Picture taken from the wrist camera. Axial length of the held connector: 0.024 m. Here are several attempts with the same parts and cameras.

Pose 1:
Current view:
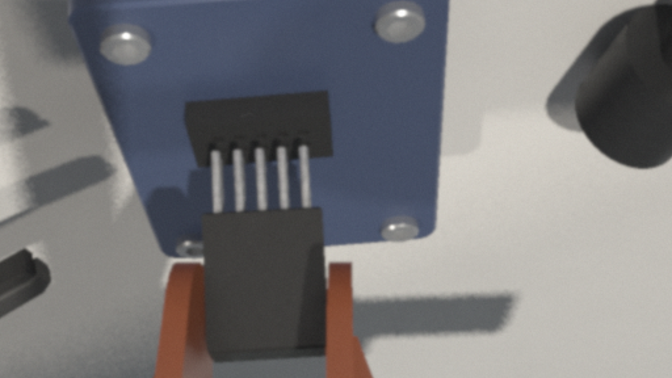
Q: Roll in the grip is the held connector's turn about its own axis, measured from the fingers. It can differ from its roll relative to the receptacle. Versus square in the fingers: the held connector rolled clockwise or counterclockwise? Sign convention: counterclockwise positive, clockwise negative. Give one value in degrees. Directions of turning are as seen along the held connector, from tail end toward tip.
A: -1
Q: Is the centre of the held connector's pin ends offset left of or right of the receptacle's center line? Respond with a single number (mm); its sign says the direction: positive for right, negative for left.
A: -0.3
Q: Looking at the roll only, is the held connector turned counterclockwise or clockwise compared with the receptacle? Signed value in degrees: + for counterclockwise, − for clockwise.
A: -2
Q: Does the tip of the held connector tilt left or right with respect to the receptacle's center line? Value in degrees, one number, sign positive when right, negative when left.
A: 0
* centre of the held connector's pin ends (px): (260,154)

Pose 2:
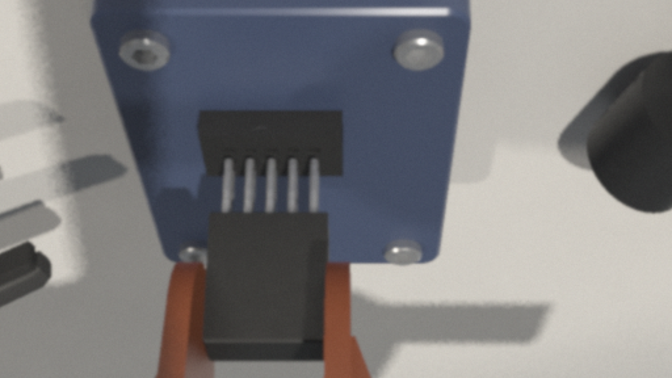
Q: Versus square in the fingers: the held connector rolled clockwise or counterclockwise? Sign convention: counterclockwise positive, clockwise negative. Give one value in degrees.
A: 0
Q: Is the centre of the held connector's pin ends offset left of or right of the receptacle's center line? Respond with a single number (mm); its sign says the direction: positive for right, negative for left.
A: 0.0
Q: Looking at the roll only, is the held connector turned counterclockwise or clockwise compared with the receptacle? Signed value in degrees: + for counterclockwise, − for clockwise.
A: 0
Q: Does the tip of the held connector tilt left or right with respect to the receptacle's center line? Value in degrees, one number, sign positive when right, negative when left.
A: 0
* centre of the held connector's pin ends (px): (272,166)

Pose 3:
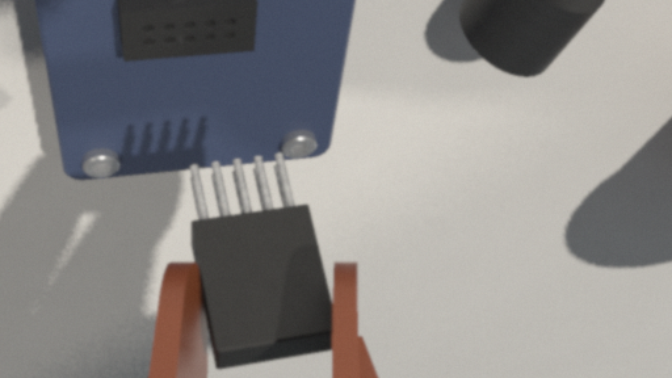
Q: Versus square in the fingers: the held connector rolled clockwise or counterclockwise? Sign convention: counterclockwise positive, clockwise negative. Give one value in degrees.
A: -7
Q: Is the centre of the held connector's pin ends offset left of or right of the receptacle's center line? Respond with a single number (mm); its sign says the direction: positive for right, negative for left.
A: +2.7
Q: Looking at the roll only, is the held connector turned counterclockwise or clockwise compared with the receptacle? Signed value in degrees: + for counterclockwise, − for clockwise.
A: +1
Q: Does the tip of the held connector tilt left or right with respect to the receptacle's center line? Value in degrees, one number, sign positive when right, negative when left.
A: -2
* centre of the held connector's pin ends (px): (236,166)

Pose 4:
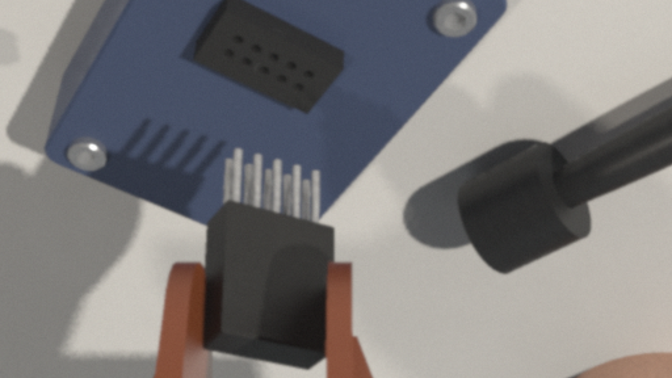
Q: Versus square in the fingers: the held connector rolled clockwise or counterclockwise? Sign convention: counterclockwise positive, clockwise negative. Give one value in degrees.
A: -29
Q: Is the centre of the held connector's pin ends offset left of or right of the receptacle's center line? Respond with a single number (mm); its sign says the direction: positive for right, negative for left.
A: +1.8
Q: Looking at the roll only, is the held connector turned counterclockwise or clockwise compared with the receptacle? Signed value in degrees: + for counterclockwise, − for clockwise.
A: +3
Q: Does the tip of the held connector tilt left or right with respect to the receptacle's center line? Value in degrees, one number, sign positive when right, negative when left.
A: -3
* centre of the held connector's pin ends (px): (272,166)

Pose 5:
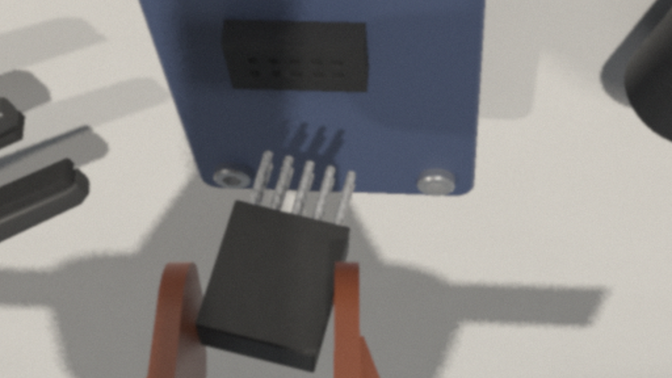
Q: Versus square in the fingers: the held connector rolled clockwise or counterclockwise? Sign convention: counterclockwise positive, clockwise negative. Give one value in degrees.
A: -2
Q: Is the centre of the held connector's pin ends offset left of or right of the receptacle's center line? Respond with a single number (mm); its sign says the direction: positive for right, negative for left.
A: +2.9
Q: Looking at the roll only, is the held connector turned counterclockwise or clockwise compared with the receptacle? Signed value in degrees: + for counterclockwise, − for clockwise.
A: -6
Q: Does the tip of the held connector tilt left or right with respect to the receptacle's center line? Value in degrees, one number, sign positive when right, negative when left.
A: +10
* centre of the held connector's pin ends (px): (310,168)

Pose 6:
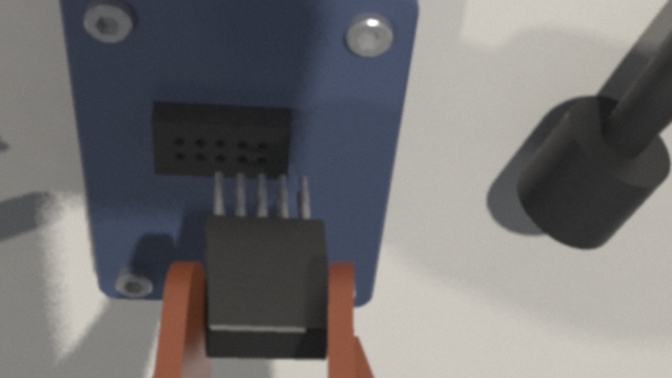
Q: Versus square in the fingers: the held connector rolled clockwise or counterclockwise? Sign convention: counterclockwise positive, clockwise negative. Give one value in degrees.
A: -10
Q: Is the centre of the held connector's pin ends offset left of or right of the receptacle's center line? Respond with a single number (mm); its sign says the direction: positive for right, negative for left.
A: +4.9
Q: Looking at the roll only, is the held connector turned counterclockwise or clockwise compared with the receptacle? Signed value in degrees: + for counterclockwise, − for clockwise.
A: -4
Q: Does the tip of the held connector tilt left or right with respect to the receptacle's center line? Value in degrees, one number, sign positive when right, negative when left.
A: -4
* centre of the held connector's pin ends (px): (260,184)

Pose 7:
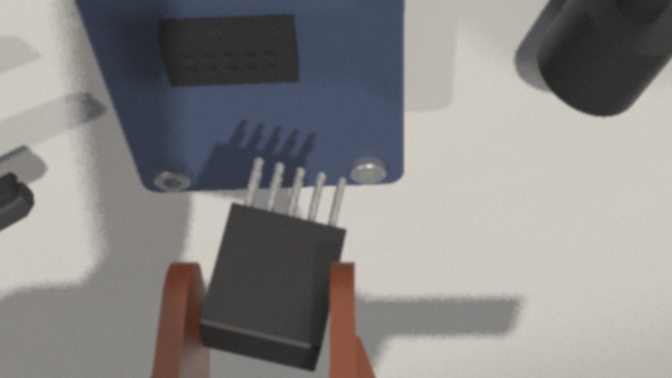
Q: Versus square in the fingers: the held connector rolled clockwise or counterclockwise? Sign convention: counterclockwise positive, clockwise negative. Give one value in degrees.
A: -9
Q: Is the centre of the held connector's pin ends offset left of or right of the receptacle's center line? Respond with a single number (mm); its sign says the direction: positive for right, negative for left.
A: +8.8
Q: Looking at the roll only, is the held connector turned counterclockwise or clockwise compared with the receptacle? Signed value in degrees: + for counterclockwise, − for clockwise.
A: -11
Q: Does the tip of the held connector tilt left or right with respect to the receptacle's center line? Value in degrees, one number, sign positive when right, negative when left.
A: +11
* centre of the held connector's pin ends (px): (299,176)

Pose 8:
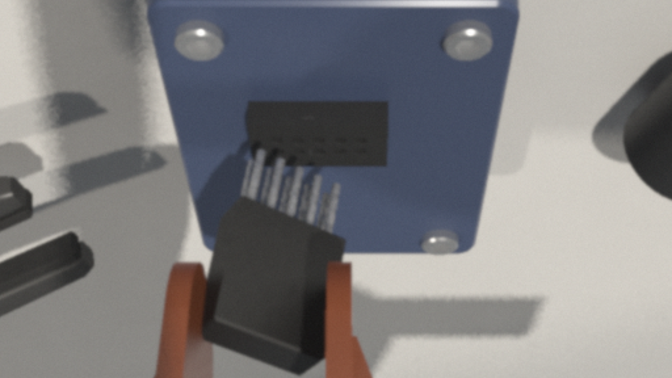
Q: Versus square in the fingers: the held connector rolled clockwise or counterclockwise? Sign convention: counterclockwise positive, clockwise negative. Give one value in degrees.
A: -29
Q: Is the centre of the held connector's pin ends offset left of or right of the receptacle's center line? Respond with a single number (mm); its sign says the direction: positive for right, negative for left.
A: -2.9
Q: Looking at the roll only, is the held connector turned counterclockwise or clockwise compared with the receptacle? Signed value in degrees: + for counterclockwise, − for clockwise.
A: -29
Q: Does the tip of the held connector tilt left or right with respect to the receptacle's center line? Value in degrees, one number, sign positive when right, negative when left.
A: +8
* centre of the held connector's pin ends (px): (294,173)
